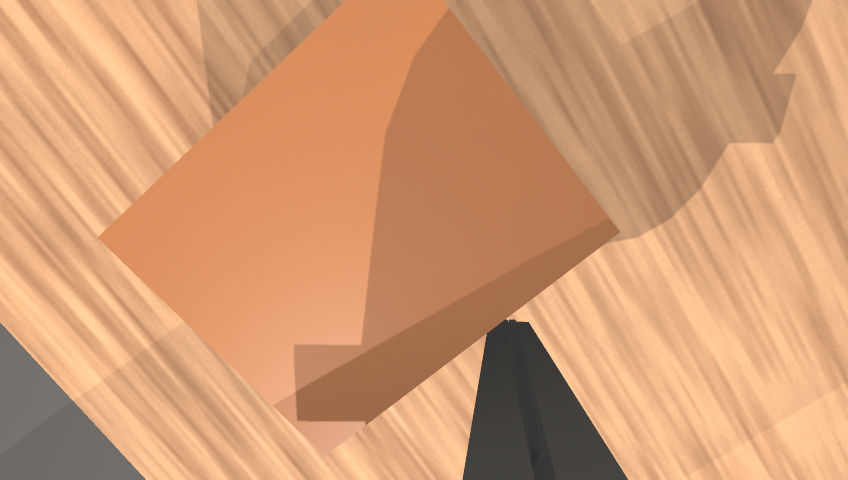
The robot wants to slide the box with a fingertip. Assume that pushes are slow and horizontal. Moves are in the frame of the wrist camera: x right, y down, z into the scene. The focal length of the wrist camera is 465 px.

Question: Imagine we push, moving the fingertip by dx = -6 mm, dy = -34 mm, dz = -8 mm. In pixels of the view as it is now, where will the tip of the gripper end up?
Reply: (488, 209)

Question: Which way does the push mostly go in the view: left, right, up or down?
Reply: up

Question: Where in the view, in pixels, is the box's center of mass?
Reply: (373, 209)

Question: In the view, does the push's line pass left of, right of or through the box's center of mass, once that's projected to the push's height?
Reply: Right of it

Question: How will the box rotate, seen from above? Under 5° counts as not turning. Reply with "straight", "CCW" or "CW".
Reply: CCW
